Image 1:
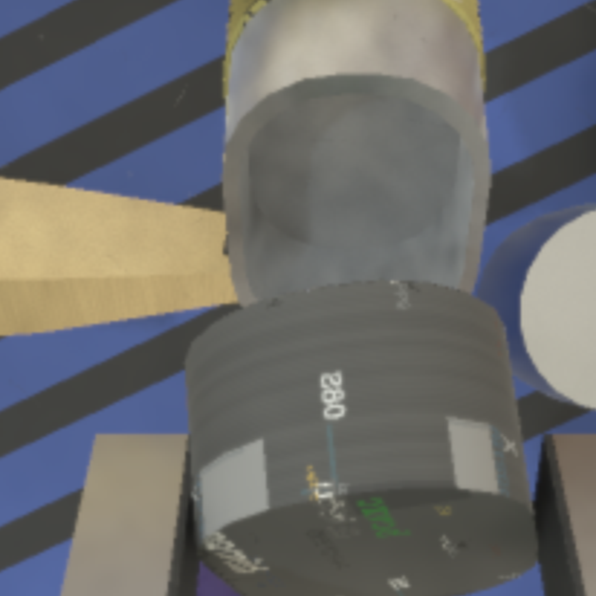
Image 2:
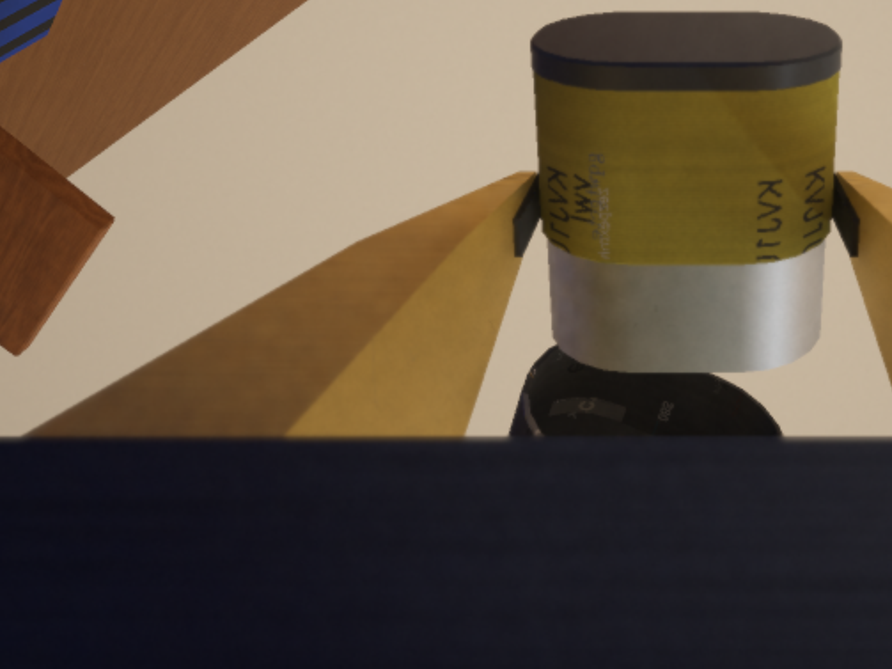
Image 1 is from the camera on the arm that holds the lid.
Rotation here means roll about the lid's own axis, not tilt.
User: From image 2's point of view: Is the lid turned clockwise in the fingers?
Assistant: Yes

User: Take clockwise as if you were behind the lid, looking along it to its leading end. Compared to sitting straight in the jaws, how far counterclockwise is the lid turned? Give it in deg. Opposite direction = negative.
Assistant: 11

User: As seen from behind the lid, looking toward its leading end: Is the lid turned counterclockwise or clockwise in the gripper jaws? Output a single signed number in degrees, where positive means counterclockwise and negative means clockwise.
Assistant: 11

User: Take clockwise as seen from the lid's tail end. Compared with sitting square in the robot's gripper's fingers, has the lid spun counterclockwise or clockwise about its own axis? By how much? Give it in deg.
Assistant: 11° counterclockwise

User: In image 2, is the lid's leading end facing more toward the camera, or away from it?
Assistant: Toward
